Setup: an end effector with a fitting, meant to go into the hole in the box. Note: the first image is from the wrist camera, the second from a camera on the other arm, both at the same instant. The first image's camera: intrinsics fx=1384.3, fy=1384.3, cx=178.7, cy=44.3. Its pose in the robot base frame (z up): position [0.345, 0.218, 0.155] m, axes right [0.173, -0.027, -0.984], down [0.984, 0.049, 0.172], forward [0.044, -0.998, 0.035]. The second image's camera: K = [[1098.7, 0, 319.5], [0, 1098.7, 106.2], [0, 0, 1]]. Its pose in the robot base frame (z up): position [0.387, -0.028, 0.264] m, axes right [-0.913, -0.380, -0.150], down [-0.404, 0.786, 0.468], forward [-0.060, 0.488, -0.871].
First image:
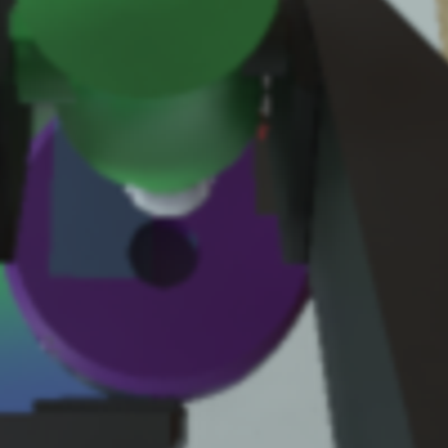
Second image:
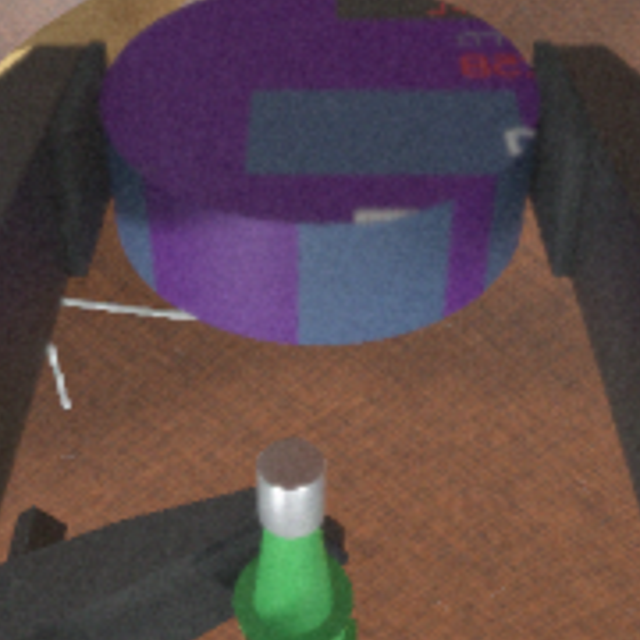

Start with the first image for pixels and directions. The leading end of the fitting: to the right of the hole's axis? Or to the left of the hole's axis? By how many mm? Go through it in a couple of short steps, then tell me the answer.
Tip at [168, 173], hole at [163, 252]
Gap along the axis ≈ 43.2 mm
Pushed straight in, it lands at [164, 255]
Its miss has a component of 0.2 px to the right
Scale that way ≈ 7.67 px/mm
Offset = 0.2 / 7.67 = 0.0 mm
So: 0.0 mm

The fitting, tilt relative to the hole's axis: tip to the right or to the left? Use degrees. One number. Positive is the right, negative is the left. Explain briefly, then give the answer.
Tip at [168, 173]
30 mm back along its center line: [159, 81]
If it were straight, that would be at [174, 81]
The difference has a component of 14.9 px to the left
At about 12.42 px/mm, that's 14.9 / 12.42 = 1.2 mm
Its back end leans asin(1.2 / 30) = 2° that way, so its tip points to the right
So: +2

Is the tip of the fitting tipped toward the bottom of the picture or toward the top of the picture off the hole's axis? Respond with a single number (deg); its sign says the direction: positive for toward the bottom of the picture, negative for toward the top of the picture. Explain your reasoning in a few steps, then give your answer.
Tip at [168, 173]
30 mm back along its center line: [159, 81]
If it were straight, that would be at [174, 81]
The difference has a component of 0.6 px toward the bottom of the picture
At about 11.82 px/mm, that's 0.6 / 11.82 = 0.1 mm
Its back end leans asin(0.1 / 30) = 0° that way
So: 0
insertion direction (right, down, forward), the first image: [-0.02, 0.33, 0.94]
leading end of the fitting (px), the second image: [291, 463]
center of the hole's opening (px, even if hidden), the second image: [287, 206]
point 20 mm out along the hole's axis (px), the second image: [290, 337]
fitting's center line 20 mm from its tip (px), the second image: [292, 559]
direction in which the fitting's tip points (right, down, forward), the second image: [0.00, -0.84, -0.54]
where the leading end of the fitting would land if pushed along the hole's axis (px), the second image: [285, 206]

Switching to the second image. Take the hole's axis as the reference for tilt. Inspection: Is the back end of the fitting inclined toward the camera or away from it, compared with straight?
The back end is inclined 2° toward the camera.

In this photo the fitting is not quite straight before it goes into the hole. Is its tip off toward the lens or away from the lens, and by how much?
Away from the lens, 2°
